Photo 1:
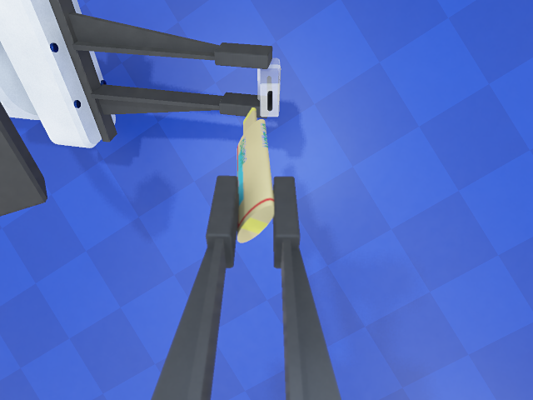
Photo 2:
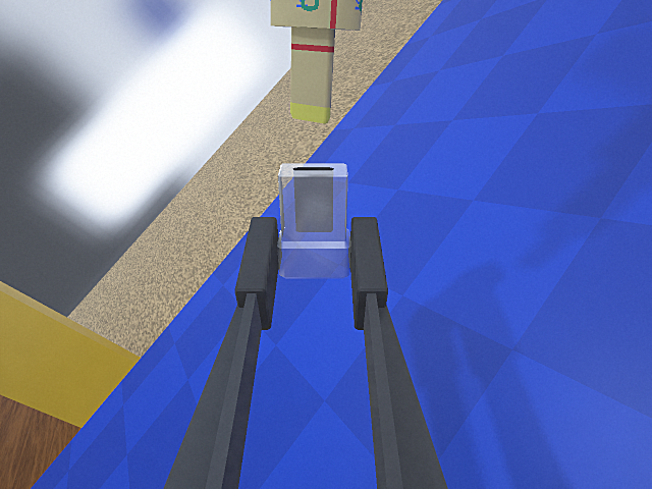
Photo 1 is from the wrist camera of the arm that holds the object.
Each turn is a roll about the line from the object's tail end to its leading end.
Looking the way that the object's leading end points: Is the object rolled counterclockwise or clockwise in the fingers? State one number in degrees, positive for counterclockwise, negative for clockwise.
-31

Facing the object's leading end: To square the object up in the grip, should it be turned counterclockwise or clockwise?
Clockwise
